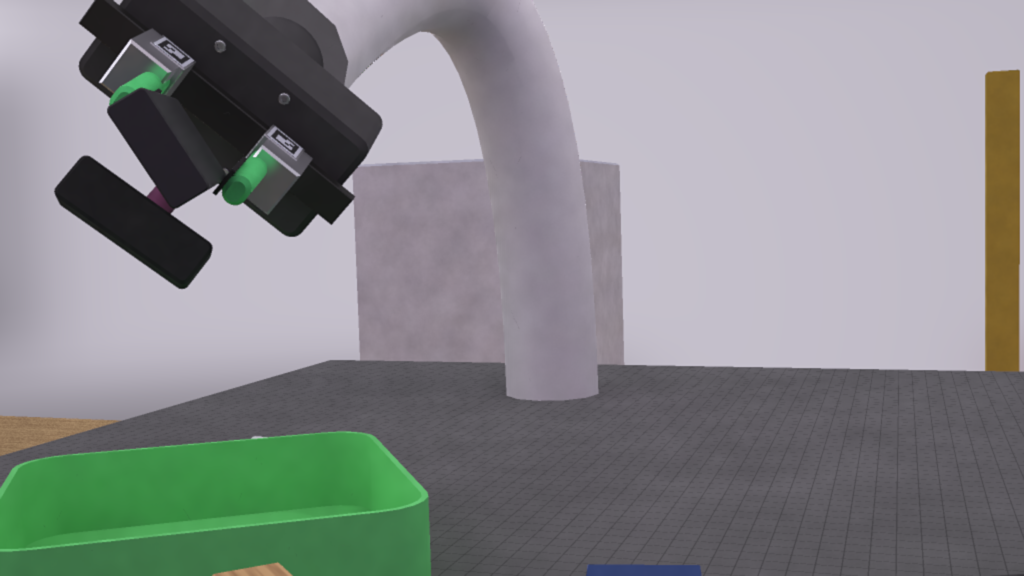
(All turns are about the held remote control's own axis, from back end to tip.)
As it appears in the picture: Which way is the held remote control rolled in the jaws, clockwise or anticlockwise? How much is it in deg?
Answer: 19° clockwise
